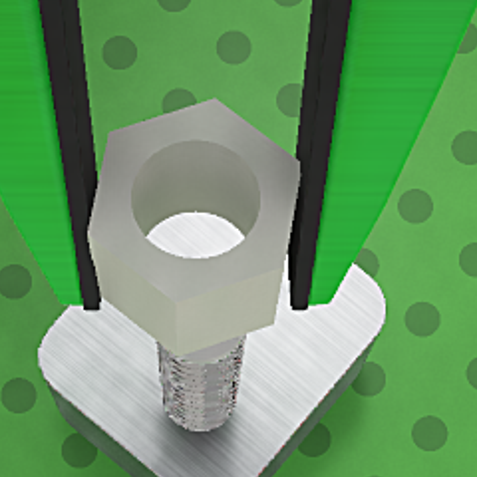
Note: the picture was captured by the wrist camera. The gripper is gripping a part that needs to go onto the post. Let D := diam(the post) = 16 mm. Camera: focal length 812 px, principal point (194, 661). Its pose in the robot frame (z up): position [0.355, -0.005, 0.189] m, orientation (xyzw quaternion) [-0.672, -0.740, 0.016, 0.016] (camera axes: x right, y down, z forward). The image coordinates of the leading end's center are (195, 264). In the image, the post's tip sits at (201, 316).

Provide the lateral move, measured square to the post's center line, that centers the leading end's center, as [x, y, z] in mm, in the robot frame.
[0.0, 1.1, 0.0]
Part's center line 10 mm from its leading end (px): (195, 217)
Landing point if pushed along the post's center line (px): (195, 316)

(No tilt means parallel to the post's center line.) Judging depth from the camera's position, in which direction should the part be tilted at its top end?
Toward the camera's position

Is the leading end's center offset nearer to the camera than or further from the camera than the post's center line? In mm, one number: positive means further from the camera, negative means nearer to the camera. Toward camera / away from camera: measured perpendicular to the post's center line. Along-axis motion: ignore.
0.1

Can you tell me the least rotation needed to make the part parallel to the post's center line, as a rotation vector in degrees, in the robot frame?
[0, 6, 0]
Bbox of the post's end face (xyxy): [157, 274, 245, 359]
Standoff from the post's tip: 16.0 mm

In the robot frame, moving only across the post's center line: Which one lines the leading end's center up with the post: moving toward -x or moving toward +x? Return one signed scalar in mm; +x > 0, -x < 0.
0.0
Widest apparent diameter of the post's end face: 87 px
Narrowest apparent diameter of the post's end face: 85 px
